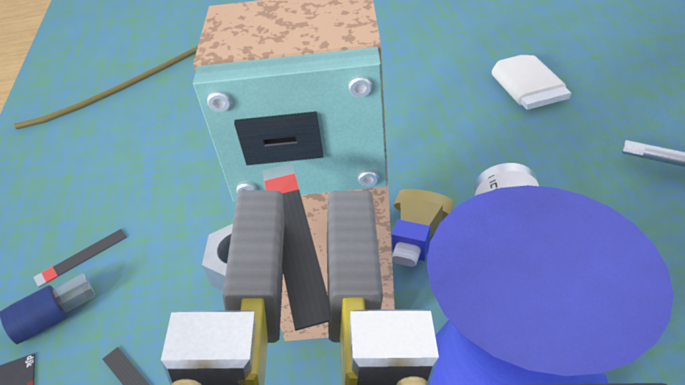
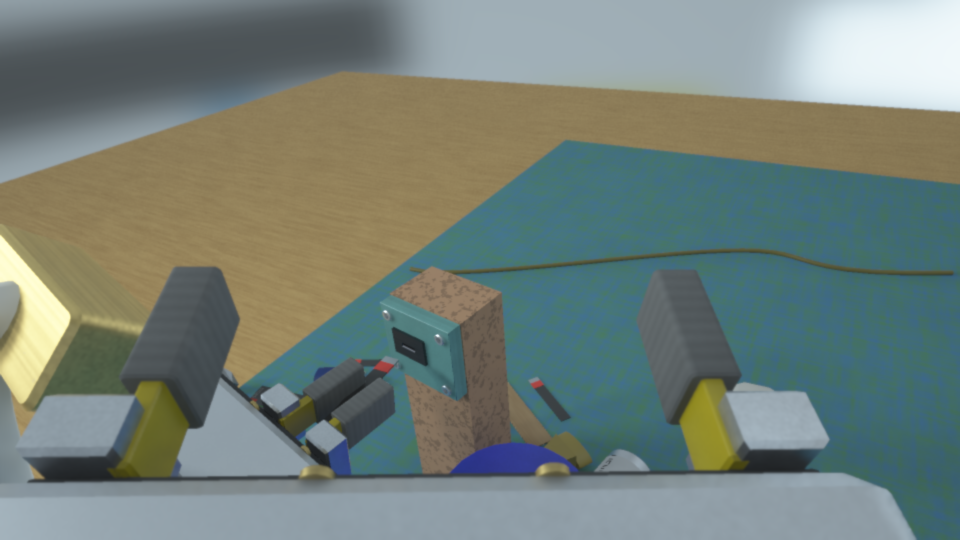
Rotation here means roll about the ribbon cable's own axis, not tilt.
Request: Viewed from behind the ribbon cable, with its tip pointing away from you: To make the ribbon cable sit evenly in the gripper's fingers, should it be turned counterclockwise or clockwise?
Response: clockwise

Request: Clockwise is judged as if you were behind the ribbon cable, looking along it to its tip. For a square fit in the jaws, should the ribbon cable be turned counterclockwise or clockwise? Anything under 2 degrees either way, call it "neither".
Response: clockwise
